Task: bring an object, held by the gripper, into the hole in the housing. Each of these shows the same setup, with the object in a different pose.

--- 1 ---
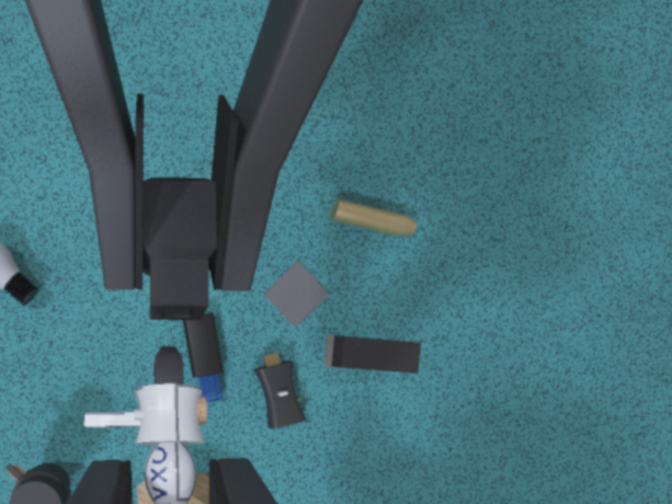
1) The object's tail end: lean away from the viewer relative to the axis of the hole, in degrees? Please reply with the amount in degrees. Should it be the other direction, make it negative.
-3
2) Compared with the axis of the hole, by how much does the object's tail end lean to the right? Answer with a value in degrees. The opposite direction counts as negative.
1
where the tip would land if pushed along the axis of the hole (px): [167, 310]

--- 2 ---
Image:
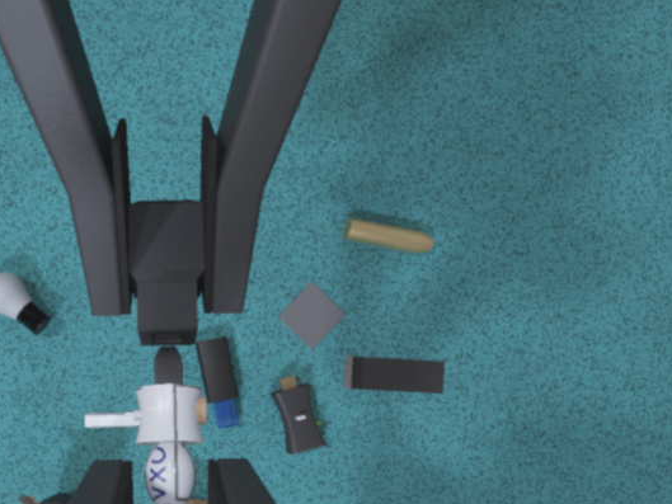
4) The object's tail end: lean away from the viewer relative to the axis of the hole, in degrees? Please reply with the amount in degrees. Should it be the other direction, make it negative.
0
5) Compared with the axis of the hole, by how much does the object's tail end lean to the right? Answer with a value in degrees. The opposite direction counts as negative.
0
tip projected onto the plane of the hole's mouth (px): [167, 338]

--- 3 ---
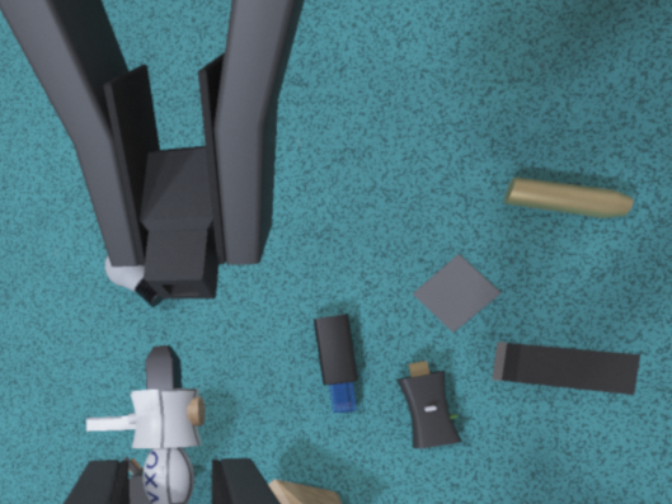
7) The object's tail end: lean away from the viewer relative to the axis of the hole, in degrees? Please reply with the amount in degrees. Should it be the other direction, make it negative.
5
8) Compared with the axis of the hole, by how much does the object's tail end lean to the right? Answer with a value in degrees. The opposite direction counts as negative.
9
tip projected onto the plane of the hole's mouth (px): [169, 289]

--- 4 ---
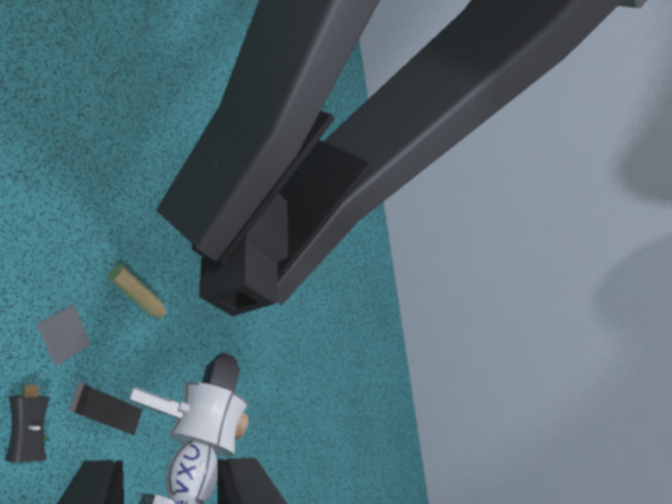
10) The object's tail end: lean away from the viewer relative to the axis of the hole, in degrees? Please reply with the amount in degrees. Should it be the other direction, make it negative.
0
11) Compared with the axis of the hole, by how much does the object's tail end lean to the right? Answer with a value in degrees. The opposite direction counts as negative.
-13
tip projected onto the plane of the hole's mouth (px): [228, 304]

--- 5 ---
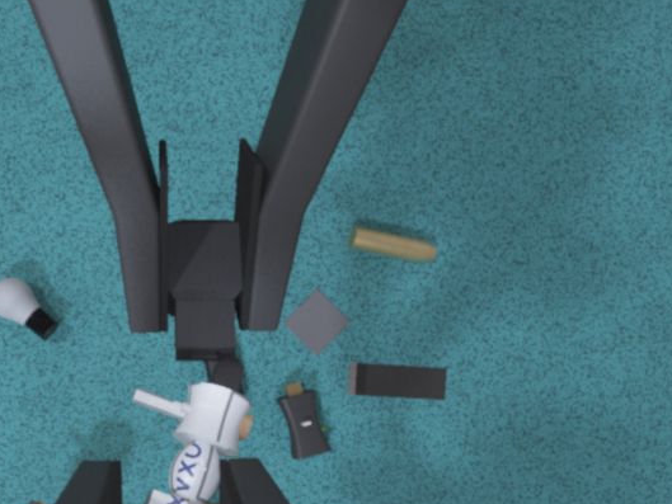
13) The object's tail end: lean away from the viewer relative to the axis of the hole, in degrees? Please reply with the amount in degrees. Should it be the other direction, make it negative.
-10
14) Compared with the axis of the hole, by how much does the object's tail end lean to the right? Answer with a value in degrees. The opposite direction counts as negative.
-19
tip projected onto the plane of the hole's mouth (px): [231, 355]
